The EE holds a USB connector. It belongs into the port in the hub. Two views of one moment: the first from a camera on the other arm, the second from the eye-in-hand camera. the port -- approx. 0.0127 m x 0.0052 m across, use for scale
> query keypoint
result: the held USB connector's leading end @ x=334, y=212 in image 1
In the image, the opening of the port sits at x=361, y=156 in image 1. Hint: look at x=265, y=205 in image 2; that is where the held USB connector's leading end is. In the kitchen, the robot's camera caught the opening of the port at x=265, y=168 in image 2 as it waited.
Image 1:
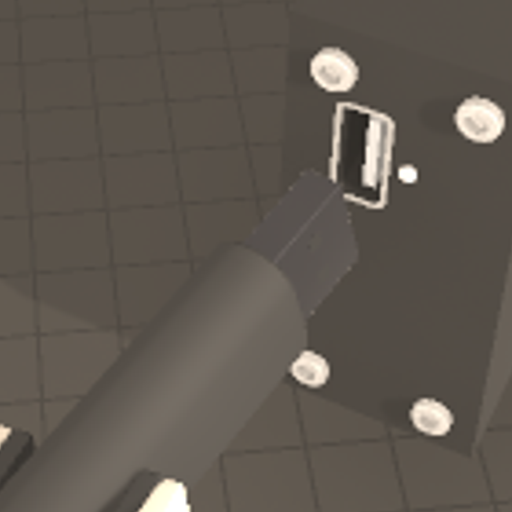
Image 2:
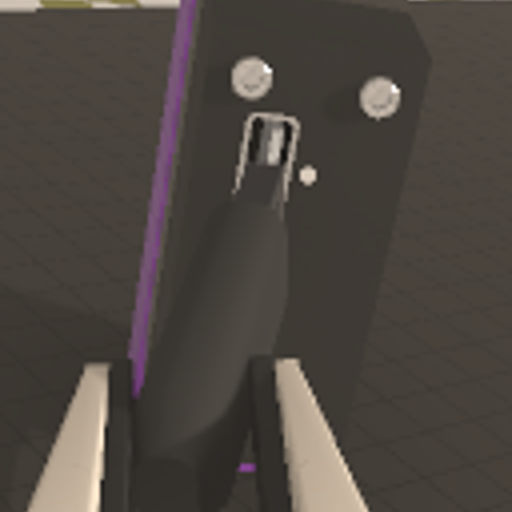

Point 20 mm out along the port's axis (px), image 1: x=281, y=283
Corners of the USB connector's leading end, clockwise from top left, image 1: x=307, y=167, x=342, y=182, x=361, y=256, x=327, y=240
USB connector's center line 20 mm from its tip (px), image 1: x=217, y=349
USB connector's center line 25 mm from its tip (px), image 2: x=225, y=324
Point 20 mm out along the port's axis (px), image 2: x=274, y=233
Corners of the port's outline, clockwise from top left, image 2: x=253, y=116, x=294, y=122, x=276, y=218, x=236, y=212
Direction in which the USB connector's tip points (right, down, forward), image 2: [0.17, -0.61, 0.77]
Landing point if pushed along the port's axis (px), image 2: x=262, y=184
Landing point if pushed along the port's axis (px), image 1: x=360, y=170

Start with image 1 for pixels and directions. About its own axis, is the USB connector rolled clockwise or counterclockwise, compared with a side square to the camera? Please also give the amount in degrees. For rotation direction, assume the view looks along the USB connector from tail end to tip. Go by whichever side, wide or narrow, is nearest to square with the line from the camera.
Counterclockwise, 32.5°

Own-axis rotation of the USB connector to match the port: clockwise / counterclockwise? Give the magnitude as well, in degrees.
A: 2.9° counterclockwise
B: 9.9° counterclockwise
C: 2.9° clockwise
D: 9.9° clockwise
D

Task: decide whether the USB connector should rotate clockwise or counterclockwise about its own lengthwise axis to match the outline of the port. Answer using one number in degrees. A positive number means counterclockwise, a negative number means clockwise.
-9.9

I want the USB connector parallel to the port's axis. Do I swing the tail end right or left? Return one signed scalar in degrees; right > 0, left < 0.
7.6

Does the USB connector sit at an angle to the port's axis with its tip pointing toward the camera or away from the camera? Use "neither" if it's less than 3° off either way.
Toward

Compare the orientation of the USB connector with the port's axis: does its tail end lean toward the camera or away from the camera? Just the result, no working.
Away

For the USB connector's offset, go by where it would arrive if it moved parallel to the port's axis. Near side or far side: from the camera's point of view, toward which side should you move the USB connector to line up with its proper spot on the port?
Near side
